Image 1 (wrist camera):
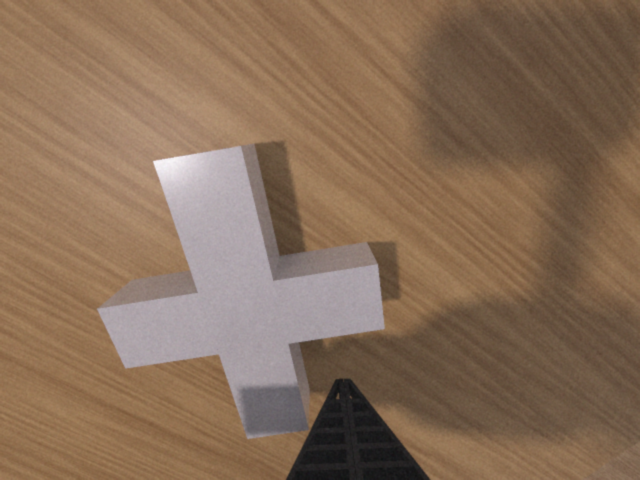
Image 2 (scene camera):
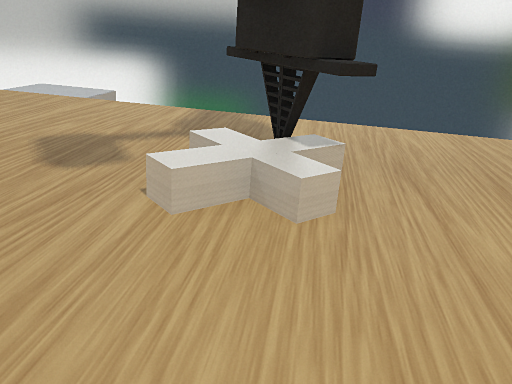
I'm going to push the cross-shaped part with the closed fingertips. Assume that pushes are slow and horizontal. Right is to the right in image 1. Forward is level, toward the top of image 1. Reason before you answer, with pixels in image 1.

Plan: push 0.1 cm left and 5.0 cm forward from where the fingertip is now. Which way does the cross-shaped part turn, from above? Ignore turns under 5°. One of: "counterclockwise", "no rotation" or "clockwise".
Center of mass: (250, 302)
Path: (343, 383) to (344, 271)
Looking along the push, its line passes 3.4 cm right of the center of mass.
Pushing on the right turns it counterclockwise.
Answer: counterclockwise
